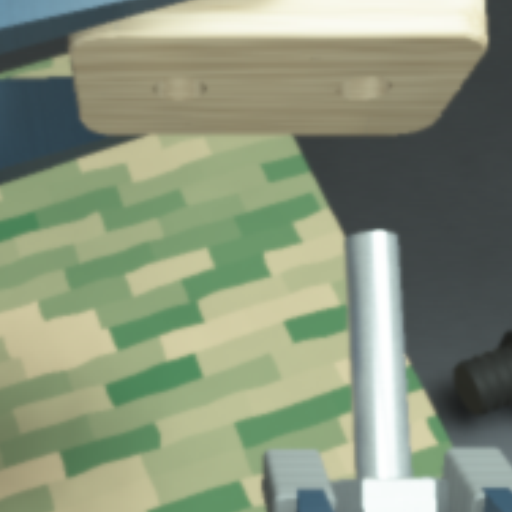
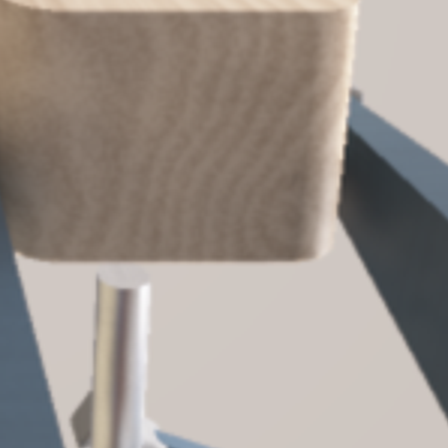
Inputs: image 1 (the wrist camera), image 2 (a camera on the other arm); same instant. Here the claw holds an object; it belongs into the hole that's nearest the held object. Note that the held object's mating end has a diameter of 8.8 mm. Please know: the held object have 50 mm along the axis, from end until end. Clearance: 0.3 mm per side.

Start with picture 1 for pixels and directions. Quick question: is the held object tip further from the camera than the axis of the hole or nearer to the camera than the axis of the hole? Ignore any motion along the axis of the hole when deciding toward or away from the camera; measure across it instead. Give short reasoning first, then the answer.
Picture 1: tip at [370, 239], hole at [364, 88]
Picture 2: tip at [123, 274], hole at [94, 105]
Let g be the gap along the axis, d the offset away from picture 1's camera, and s the offset to the right in picture 1
s ≈ -0.1 mm
In picture 1 it looks 24.1 mm out along the axis: 0.91 g + 0.41 d = 24.1
In picture 2 it looks 6.2 mm across the axis (right is positive): -1.0 d = 6.2
Solving: g = 29.3 mm, d = -6.2 mm
=> Nearer

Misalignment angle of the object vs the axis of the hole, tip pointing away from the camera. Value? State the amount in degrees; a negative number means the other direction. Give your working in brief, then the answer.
If it were straight, the object would be seen about 74° from end-on
It's seen about 74° from end-on
Its rear end leans 74 - 74 = 0°
=> 0

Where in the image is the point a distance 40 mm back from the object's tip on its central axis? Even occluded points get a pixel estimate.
[384, 485]

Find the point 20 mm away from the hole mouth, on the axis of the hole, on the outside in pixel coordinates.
[368, 197]

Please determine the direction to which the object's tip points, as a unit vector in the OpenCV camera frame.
[-0.01, -0.98, 0.18]

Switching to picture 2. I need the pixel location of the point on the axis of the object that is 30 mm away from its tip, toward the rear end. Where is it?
[116, 432]

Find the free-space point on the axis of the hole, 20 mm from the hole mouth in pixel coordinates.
[88, 219]

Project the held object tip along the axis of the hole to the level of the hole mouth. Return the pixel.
[133, 109]

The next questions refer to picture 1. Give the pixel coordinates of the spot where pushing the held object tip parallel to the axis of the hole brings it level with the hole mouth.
[362, 73]

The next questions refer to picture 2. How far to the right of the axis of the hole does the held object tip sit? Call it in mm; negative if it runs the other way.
6.2

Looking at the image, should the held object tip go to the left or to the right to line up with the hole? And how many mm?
Left, 6.2 mm
